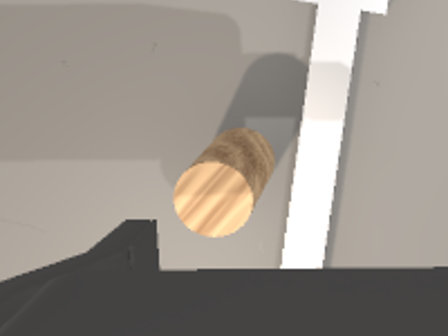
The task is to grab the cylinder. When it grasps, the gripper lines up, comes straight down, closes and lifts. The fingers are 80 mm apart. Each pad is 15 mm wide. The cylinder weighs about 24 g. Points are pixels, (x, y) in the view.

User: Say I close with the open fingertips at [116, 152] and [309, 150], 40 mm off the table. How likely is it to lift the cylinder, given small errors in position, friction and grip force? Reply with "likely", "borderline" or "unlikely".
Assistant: borderline
